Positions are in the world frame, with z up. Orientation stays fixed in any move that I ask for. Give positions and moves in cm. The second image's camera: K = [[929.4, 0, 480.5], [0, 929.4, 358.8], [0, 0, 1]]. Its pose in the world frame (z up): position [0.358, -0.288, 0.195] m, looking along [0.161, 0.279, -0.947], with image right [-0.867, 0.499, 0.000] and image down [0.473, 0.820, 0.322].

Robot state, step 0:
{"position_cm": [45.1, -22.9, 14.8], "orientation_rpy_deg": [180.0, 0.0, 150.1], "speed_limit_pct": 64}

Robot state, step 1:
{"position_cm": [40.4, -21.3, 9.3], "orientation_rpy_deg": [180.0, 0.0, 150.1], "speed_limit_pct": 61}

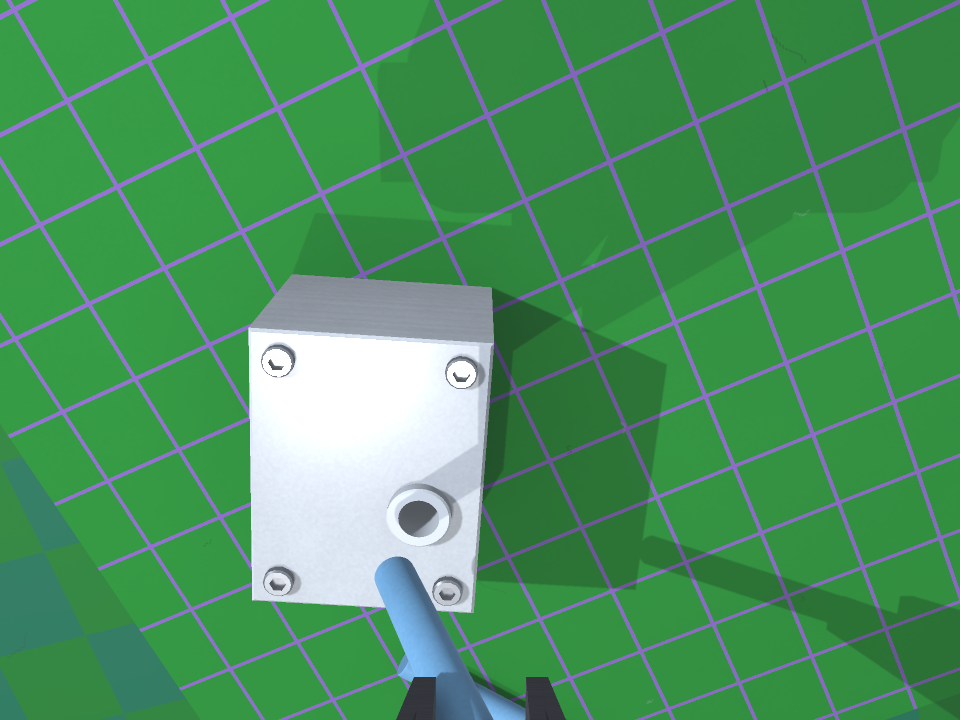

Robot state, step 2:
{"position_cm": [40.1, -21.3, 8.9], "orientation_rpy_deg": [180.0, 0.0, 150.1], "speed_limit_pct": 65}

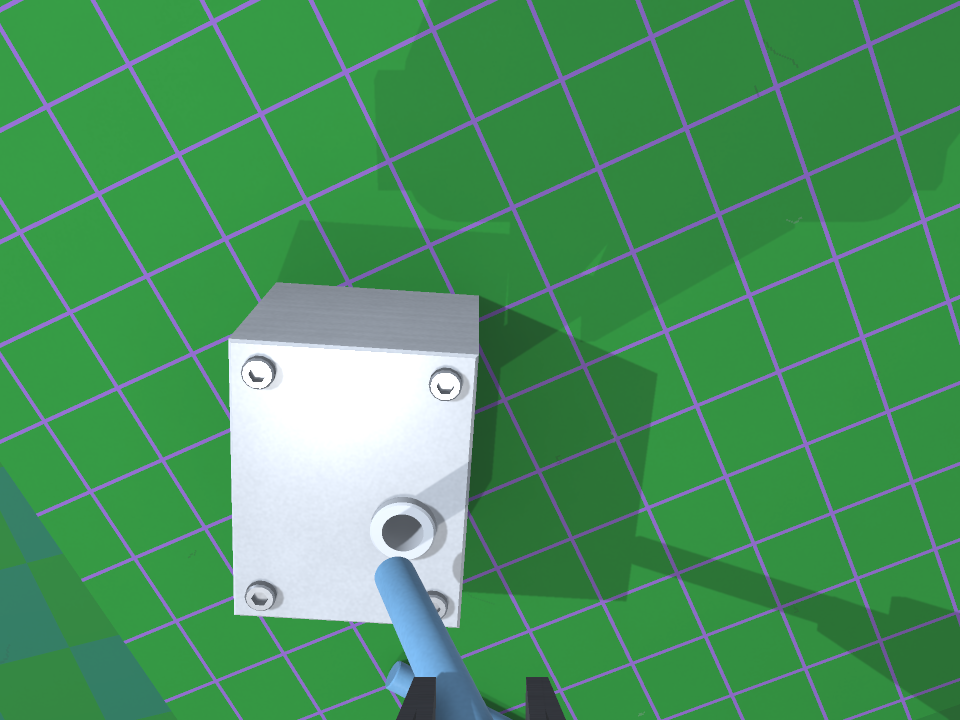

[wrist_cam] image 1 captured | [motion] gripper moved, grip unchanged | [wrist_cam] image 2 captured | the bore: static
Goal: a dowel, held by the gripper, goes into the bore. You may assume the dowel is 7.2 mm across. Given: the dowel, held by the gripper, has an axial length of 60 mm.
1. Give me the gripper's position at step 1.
[40.4, -21.3, 9.3]
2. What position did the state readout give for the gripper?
[40.1, -21.3, 8.9]
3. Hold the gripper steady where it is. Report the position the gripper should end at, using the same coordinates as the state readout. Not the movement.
[40.1, -21.3, 8.9]
